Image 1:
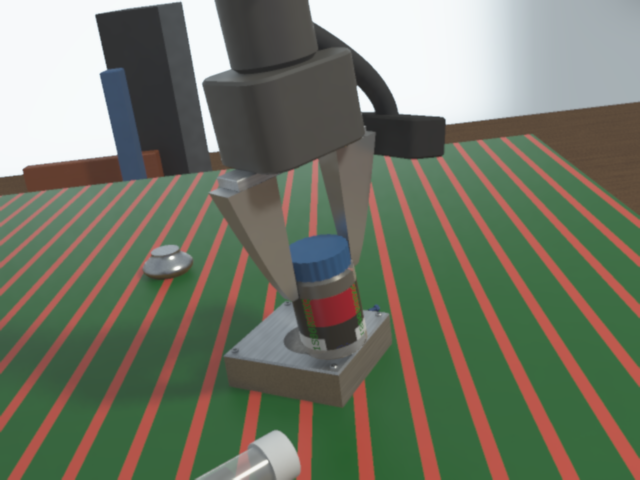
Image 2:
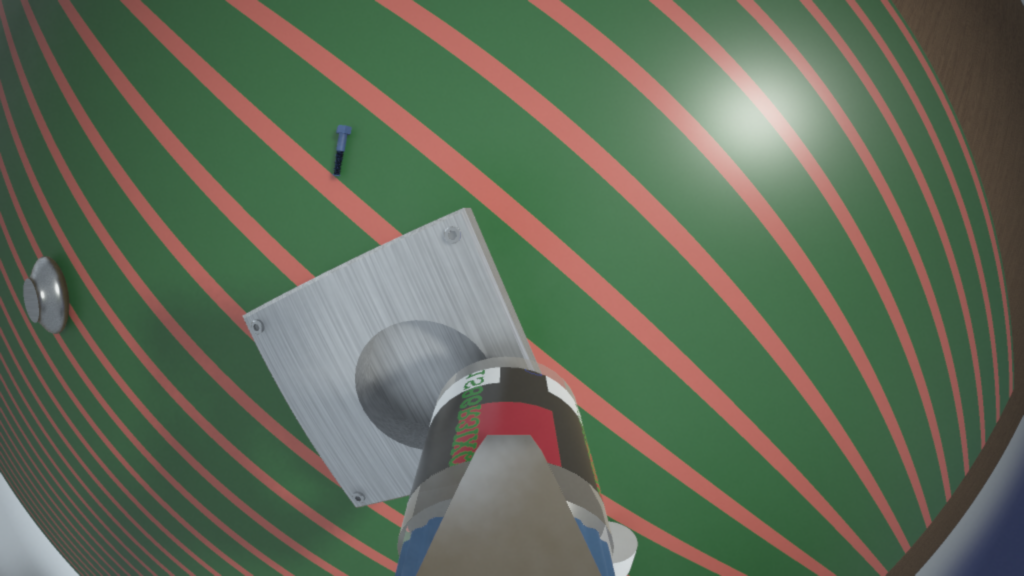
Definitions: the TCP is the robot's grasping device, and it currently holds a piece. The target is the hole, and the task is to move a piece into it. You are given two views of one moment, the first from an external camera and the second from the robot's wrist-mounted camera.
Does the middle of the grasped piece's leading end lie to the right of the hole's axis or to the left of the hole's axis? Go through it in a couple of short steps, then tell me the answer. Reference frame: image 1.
Leading end at (335, 342), hole at (317, 337)
Gap along the axis ≈ 6.4 mm
Pushed straight in, it lands at (336, 352)
Its miss has a component of 17.6 px right
Scale that way ≈ 1.6 px/mm
Offset = 17.6 / 1.6 = 11.0 mm
So: Right
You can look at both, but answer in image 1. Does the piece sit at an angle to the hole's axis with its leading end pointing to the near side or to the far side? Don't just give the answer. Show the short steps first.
Leading end at (335, 342)
50 mm back along its center line: (319, 270)
If it were straight, that would be at (326, 267)
The difference has a component of 1.4 px to the near side
At about 0.66 px/mm, that's 1.4 / 0.66 = 2.1 mm
Its back end leans asin(2.1 / 50) = 2° that way, so its leading end points to the far side
So: Far side
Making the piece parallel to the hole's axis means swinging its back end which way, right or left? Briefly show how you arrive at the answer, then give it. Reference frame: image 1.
Leading end at (335, 342)
50 mm back along its center line: (319, 270)
If it were straight, that would be at (326, 267)
The difference has a component of 6.7 px left
At about 1.72 px/mm, that's 6.7 / 1.72 = 3.9 mm
Its back end leans asin(3.9 / 50) = 4° that way, so its leading end points right
So: Right
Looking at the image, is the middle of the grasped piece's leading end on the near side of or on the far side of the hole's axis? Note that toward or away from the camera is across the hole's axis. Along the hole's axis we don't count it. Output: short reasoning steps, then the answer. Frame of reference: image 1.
Image 1: leading end at (335, 342), hole at (317, 337)
Image 2: leading end at (506, 416), hole at (423, 390)
Let g be the gap along the axis, d the offset away from image 1's camera, and s the offset to the right in image 1
s ≈ 11.0 mm
In image 1 it looks -5.0 mm out along the axis: 0.88 g + 0.47 d - 0.01 s = -5.0
In image 2 it looks 24.4 mm across the axis (right is positive): -0.98 d + 0.22 s = 24.4
Solving: g = 6.4 mm, d = -22.4 mm
So: Near side
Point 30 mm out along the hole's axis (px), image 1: (311, 294)
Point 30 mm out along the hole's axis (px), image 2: (400, 444)
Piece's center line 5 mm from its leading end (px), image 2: (506, 426)
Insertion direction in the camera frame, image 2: [-0.01, -0.18, 0.98]
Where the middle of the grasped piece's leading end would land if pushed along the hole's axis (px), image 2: (506, 405)
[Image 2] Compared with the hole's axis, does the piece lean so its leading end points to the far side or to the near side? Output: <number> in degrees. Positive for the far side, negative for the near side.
-5
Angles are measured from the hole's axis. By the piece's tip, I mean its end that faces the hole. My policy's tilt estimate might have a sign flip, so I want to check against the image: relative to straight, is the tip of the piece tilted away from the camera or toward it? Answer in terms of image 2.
The tip is tilted toward the camera.
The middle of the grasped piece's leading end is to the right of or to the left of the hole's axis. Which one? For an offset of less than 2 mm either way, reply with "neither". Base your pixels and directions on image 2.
Right
